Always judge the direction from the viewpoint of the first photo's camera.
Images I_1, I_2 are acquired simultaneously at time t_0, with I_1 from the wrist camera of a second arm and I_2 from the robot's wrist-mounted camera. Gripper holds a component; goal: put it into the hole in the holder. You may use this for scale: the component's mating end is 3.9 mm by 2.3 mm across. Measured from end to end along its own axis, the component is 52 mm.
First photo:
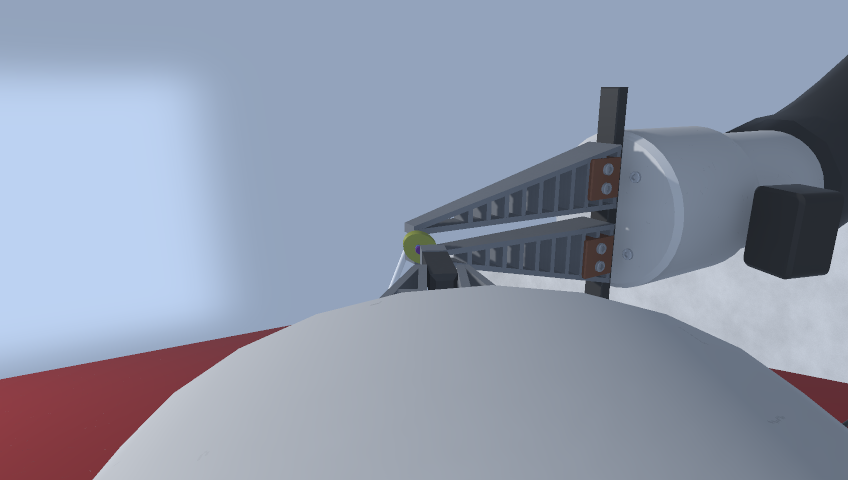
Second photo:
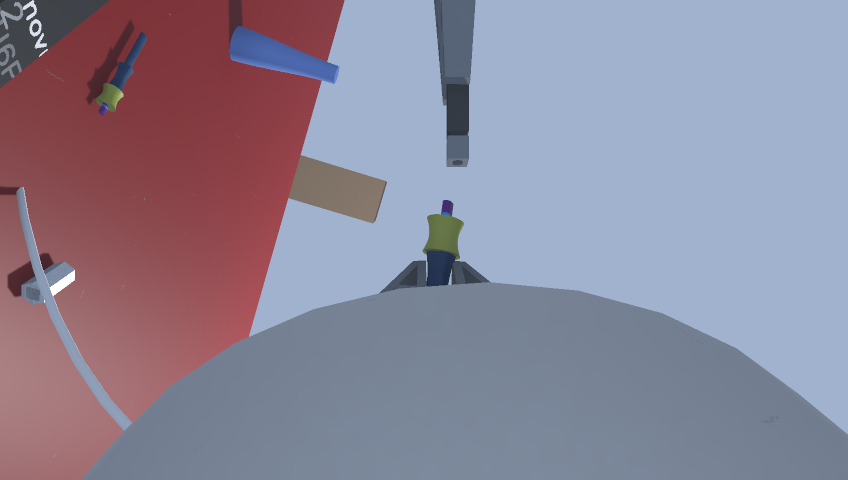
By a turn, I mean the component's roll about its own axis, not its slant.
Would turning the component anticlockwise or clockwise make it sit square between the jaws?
anticlockwise
